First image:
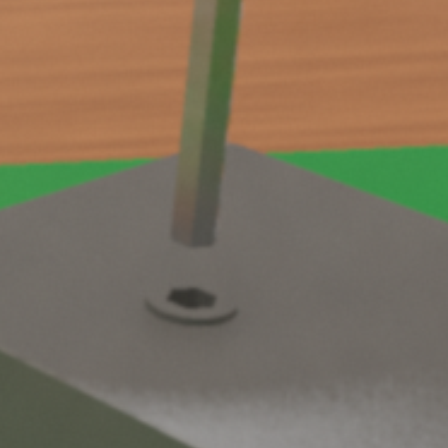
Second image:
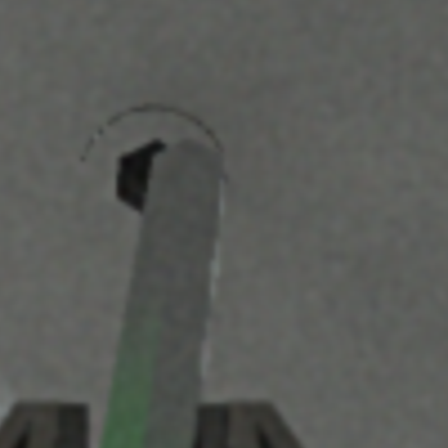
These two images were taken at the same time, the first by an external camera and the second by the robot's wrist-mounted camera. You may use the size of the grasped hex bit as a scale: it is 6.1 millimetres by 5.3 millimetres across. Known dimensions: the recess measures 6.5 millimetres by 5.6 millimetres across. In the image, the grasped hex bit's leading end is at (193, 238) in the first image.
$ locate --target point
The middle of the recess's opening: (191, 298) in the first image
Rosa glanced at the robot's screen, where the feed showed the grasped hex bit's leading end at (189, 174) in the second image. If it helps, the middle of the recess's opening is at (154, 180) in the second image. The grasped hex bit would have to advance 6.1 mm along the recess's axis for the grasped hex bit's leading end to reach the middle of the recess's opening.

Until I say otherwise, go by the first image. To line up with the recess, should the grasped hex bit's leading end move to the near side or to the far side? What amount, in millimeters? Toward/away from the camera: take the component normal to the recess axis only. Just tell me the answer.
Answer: 3.7 mm to the near side
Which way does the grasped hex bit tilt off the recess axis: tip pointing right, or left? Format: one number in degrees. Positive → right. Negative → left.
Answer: 0
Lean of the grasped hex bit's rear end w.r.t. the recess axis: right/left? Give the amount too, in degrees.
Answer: 0 deg
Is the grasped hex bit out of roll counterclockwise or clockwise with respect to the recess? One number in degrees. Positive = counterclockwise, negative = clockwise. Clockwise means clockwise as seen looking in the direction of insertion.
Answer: 4
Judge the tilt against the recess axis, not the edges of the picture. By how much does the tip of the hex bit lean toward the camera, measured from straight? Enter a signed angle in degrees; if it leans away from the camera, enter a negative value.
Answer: -3°
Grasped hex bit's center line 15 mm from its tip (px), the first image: (205, 122)
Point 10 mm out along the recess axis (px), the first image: (200, 220)
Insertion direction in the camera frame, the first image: [-0.09, 0.91, 0.41]
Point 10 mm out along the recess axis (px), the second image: (150, 225)
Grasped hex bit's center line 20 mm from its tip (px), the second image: (174, 279)
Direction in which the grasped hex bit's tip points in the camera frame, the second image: [0.07, -0.45, 0.89]
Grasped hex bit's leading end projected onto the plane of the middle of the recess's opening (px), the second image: (190, 148)
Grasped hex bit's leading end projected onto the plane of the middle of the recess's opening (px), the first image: (188, 285)
